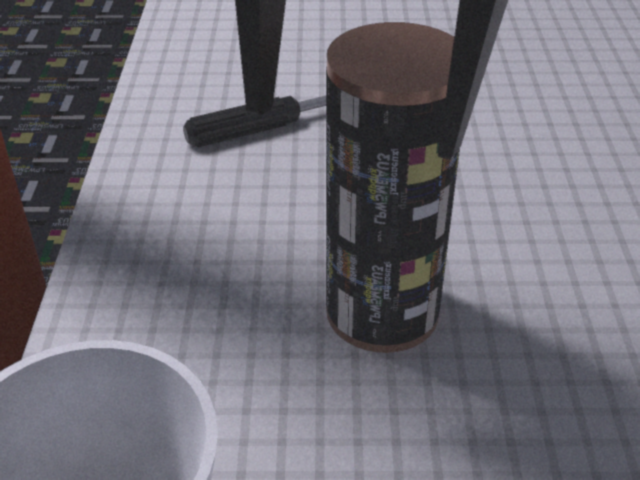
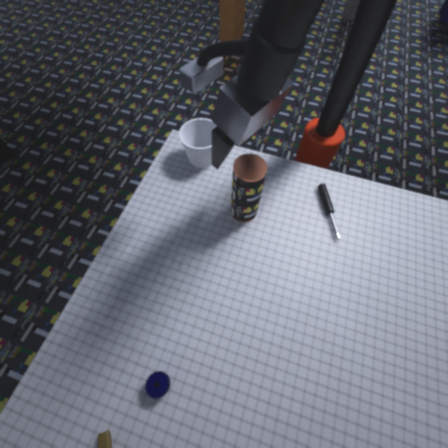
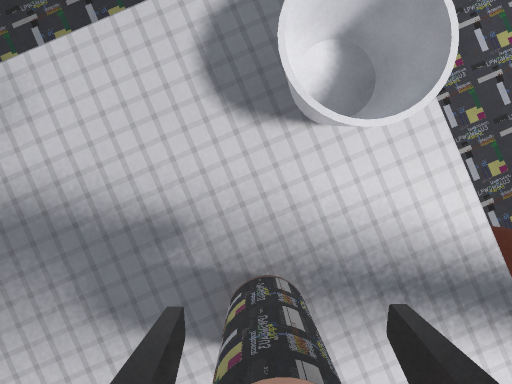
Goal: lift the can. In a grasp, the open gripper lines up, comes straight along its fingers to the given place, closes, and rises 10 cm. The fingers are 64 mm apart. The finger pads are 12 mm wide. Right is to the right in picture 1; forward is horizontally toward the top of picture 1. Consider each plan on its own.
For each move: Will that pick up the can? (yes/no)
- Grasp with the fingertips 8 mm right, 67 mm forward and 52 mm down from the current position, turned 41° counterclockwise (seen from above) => no
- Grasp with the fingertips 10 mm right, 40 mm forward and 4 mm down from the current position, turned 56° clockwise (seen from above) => yes
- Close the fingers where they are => no
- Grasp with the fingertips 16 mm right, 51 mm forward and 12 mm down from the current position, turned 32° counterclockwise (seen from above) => yes
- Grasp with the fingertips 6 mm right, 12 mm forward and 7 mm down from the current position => no
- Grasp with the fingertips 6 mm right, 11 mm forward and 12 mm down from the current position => no
